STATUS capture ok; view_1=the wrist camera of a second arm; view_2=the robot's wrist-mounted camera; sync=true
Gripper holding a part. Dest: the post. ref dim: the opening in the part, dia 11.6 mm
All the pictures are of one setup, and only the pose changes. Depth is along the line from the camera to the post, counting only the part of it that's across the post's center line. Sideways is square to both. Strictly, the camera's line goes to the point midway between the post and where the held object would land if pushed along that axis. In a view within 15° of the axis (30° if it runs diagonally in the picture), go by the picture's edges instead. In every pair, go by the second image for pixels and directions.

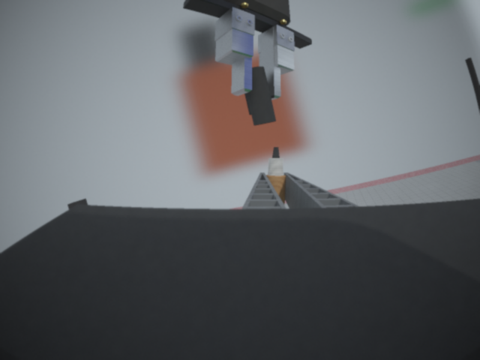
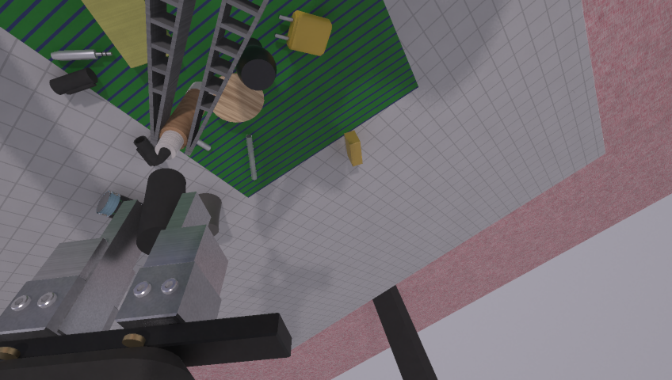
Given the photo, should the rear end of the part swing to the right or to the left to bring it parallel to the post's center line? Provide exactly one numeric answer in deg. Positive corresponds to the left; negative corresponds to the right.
+11
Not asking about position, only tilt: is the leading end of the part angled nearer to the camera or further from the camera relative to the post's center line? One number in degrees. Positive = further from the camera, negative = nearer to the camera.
+11
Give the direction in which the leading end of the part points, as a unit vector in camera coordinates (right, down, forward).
[-0.30, -0.61, 0.74]

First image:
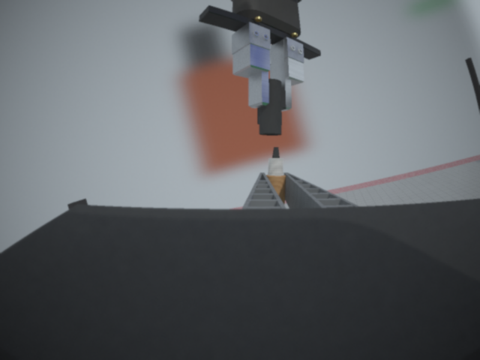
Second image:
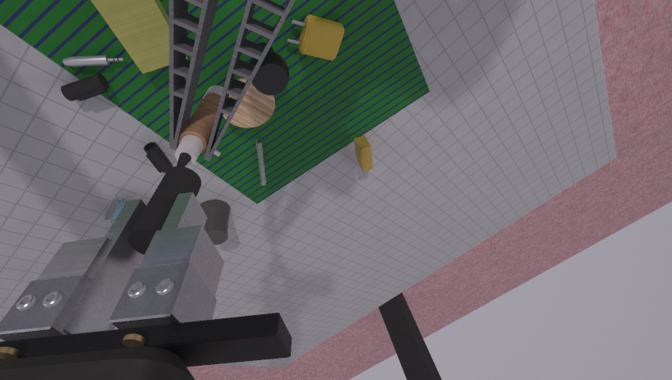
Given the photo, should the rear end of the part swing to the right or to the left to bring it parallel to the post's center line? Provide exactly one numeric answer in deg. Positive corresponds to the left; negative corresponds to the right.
0
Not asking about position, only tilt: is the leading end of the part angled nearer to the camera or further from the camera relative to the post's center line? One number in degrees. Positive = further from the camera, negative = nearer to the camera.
0
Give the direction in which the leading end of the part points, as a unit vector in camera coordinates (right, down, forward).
[-0.03, -0.65, 0.76]
